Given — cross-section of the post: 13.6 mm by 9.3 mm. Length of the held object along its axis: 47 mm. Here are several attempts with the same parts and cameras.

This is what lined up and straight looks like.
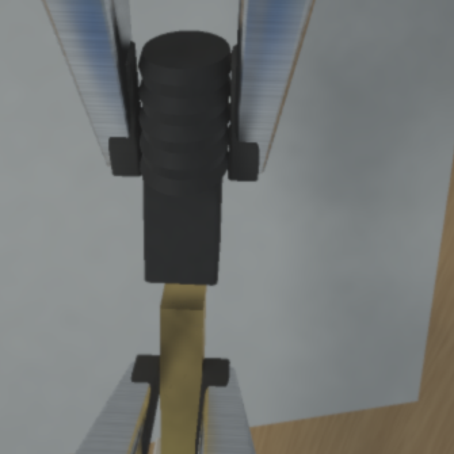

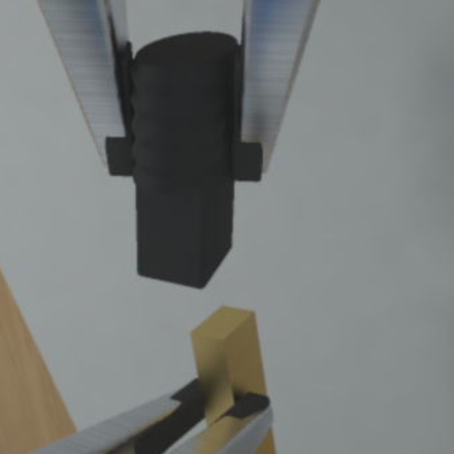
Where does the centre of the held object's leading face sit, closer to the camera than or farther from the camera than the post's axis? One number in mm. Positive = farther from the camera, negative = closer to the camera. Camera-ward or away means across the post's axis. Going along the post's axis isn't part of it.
-5.9
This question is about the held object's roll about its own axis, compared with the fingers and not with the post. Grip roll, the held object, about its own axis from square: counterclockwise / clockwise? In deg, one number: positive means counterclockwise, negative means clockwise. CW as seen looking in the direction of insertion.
-17
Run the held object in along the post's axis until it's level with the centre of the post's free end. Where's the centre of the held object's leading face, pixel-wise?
(200, 338)

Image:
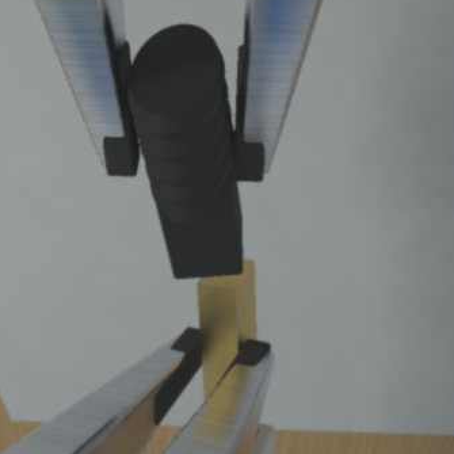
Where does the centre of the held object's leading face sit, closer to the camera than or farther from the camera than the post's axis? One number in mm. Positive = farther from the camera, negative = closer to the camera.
-2.0
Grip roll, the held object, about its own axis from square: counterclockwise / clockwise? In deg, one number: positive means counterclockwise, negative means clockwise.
+2
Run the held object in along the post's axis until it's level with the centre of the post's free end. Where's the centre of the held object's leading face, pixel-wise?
(211, 276)

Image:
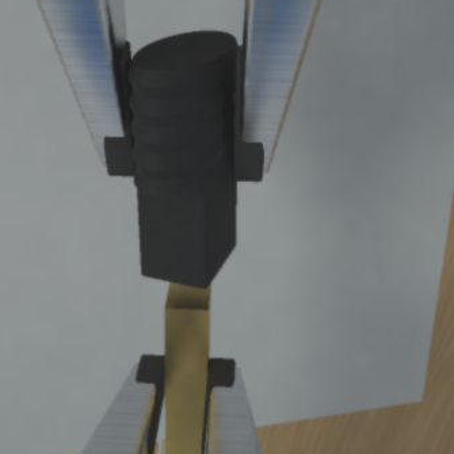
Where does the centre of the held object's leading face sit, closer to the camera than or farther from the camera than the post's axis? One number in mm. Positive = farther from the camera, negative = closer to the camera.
+1.6
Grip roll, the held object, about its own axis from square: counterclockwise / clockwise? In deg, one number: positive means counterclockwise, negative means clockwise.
-18
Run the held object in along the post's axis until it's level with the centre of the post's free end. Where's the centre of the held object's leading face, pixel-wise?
(189, 287)

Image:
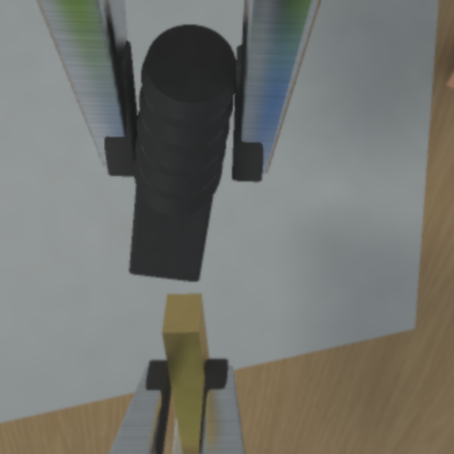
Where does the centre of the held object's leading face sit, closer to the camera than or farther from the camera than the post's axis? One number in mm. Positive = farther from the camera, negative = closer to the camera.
-9.3
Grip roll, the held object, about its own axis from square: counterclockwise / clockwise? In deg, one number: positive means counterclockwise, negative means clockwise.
+1
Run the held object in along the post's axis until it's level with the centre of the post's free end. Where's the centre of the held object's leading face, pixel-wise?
(181, 340)

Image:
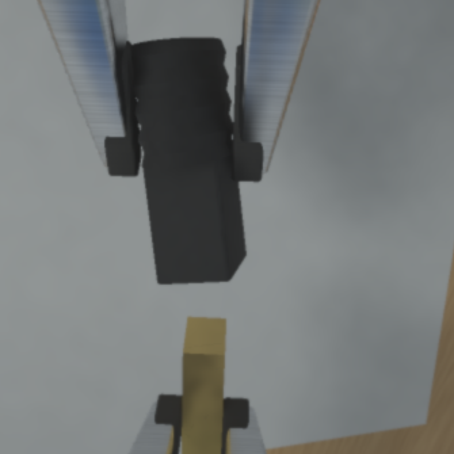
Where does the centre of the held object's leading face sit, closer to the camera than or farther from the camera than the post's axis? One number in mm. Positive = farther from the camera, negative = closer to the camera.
-6.0
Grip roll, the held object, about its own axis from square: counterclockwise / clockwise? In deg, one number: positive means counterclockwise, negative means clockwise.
-11
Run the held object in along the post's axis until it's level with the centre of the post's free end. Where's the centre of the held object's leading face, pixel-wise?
(202, 351)

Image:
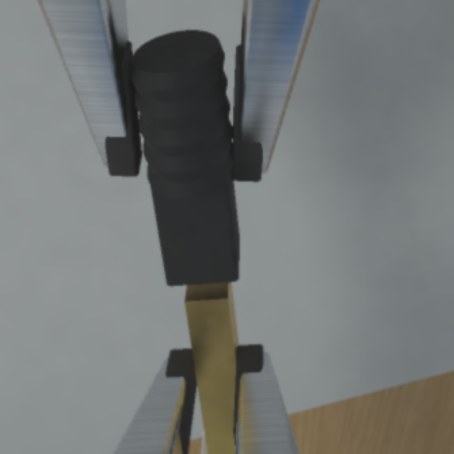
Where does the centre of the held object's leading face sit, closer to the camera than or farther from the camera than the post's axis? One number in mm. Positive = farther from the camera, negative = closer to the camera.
0.0
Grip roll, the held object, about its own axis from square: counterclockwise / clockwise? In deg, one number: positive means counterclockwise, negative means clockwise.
0
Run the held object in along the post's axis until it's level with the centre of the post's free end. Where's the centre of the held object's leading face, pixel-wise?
(208, 282)

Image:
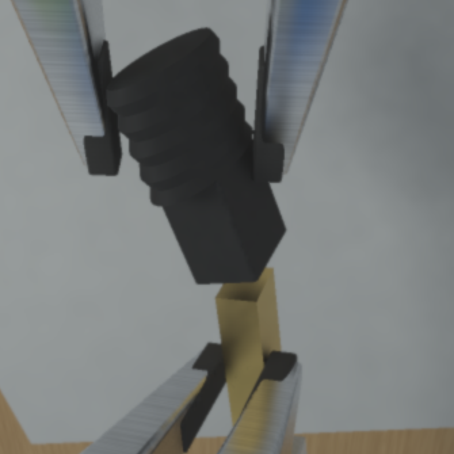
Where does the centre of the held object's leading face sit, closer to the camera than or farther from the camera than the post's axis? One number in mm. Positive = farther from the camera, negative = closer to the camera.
-0.2
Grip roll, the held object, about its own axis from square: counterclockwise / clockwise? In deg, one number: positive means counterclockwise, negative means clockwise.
-23
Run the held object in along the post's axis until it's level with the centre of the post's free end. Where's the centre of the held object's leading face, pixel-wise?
(245, 282)
